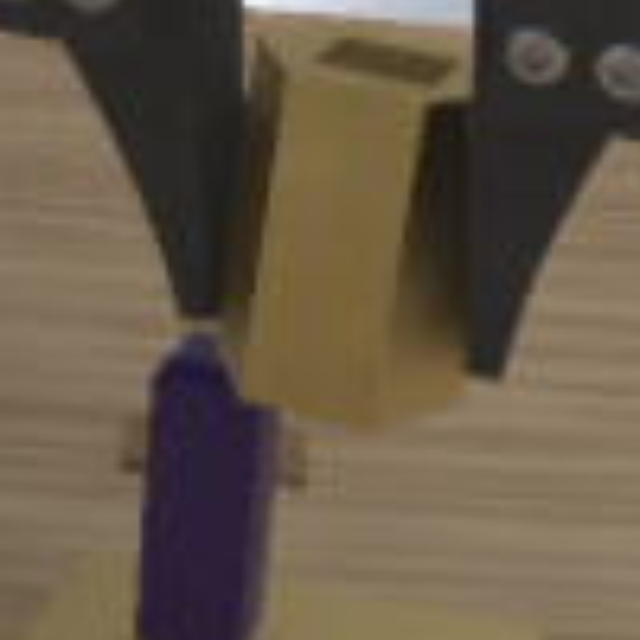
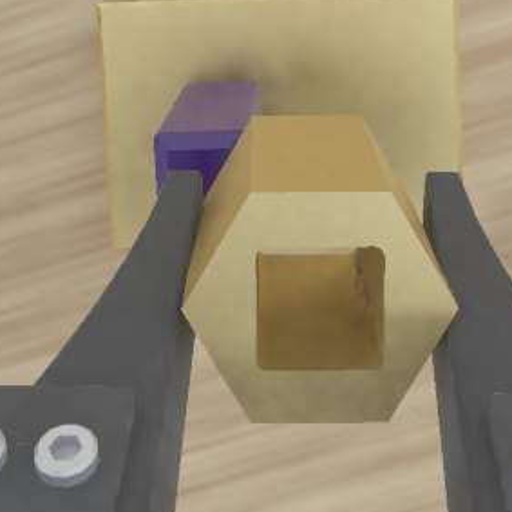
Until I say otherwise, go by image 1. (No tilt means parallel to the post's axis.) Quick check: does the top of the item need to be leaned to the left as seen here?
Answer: Yes.

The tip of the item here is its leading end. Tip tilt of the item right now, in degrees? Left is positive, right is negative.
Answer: +3°

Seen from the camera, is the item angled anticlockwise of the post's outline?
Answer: No

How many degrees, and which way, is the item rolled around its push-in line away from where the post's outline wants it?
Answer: 3° clockwise.

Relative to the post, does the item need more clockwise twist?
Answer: No.

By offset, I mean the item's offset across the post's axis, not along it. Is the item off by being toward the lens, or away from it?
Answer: Toward the lens, 6.5 mm.

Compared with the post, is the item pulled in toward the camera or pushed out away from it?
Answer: Pulled in

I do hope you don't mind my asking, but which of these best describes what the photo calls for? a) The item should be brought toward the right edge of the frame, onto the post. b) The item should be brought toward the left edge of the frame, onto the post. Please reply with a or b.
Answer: b

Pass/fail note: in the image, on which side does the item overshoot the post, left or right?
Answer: Right

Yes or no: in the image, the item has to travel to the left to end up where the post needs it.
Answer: Yes
